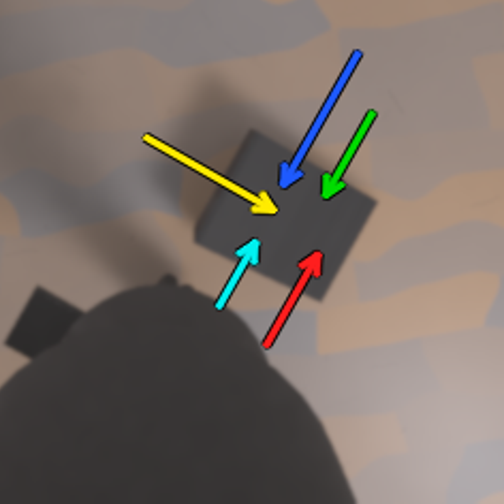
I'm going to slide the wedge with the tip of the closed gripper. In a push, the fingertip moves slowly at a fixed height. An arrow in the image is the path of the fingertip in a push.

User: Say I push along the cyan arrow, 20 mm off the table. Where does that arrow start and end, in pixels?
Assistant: From [219, 306] to [255, 242]

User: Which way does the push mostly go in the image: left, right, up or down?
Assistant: up

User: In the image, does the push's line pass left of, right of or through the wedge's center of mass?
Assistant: Through it

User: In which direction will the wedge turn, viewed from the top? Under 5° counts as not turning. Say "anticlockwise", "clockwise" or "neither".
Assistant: neither
